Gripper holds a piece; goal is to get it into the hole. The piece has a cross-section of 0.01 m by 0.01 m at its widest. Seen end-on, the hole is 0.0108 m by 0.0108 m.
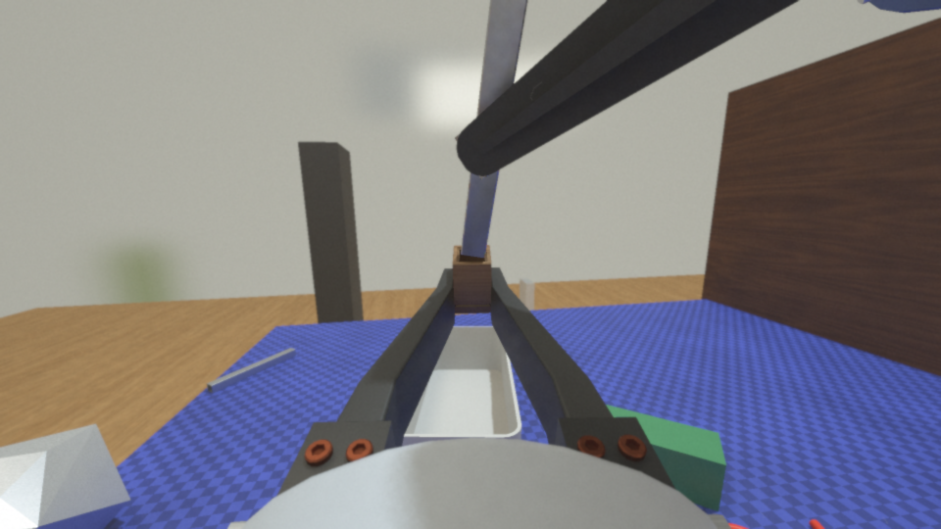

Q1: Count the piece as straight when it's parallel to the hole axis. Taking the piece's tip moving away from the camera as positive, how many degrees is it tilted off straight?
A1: 2.6°
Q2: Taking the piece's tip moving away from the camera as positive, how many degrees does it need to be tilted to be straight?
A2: -2.6°
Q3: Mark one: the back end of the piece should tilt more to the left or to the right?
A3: left
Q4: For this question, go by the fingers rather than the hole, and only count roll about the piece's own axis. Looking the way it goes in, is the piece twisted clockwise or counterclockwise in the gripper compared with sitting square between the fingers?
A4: It's twisted counterclockwise in the gripper.
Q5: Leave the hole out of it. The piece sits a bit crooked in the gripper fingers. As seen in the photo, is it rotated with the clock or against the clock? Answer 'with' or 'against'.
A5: against
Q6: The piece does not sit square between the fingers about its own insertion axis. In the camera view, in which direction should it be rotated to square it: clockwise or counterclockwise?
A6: Clockwise
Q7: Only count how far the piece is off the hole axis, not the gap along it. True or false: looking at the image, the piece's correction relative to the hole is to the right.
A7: False
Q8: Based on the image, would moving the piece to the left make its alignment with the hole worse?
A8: No
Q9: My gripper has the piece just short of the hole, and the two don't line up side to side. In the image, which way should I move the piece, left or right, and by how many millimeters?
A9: Left, 0.8 mm
